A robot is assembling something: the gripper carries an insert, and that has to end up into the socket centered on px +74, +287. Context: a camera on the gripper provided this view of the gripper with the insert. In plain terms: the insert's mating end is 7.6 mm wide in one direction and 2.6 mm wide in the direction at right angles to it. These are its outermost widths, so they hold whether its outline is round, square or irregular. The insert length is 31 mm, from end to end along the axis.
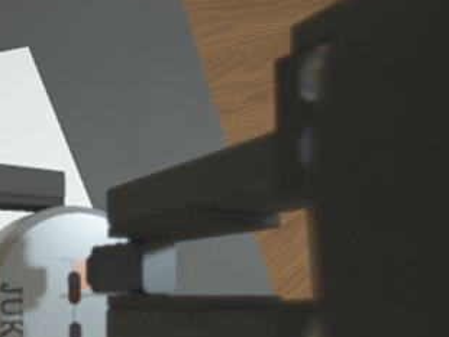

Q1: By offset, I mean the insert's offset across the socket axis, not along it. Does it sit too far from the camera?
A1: No.
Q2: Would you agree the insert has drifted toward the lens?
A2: Yes
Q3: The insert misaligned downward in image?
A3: No
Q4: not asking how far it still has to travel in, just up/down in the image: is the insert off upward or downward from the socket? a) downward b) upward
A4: b
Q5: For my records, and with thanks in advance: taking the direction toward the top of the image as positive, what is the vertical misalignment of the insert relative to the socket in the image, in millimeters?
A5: +4 mm
